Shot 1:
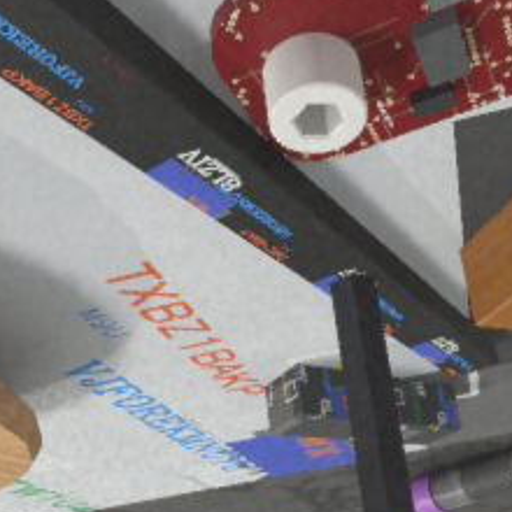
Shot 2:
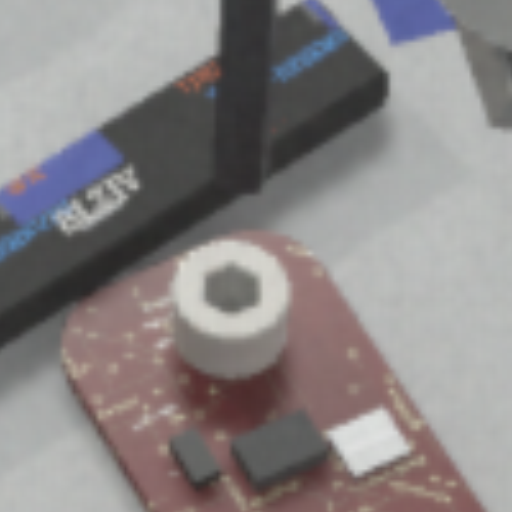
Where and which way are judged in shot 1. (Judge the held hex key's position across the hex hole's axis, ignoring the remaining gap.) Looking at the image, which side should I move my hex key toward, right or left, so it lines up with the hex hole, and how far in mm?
Left, 1 mm
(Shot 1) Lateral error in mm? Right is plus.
1 mm
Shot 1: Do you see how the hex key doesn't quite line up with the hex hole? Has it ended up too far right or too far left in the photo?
It's ended up too far right.
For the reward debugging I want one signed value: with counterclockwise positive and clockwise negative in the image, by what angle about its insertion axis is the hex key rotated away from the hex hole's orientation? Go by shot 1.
-16°
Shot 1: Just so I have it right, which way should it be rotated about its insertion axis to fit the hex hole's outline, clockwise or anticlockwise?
Anticlockwise
